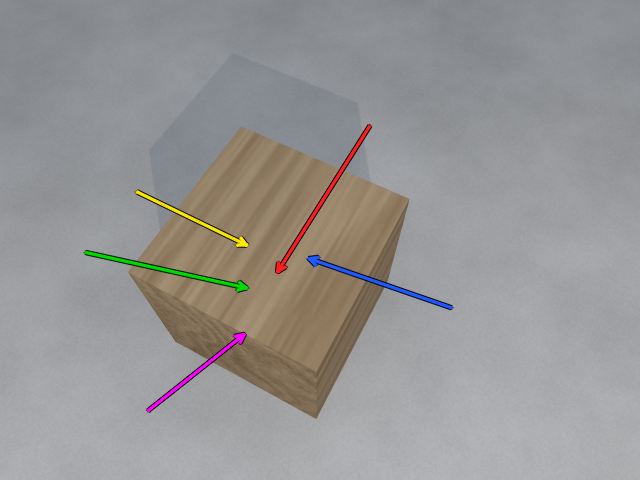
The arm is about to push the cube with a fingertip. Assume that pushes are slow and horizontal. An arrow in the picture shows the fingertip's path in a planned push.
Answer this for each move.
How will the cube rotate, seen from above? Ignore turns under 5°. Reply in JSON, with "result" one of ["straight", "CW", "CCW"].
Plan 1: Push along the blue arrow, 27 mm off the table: {"result": "CCW"}
